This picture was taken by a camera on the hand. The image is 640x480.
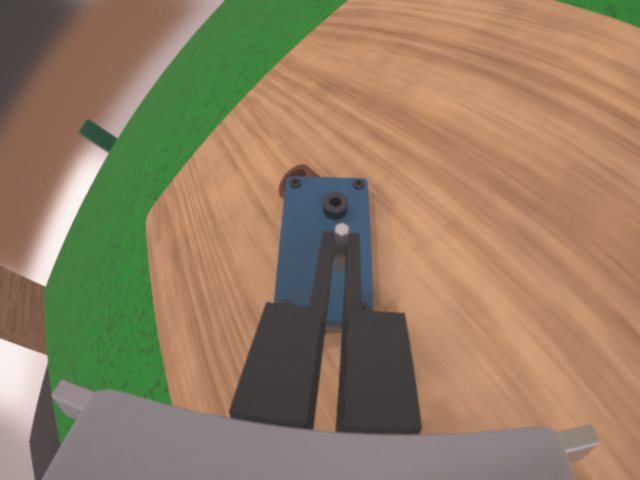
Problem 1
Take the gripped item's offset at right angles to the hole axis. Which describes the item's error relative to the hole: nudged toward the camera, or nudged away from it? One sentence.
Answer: It's nudged toward the camera.

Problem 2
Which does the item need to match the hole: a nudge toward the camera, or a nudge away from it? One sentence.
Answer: It needs a nudge away from the camera.

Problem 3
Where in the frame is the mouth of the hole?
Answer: (335, 201)

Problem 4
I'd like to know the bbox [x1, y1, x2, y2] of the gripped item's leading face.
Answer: [332, 262, 344, 273]

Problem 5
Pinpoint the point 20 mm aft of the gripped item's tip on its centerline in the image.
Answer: (340, 247)

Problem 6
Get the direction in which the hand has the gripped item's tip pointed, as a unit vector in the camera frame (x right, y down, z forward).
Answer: [0.01, 0.48, 0.88]

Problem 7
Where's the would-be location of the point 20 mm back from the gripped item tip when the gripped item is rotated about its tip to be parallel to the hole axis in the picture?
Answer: (340, 247)

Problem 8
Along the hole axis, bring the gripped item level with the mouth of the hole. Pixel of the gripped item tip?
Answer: (338, 272)
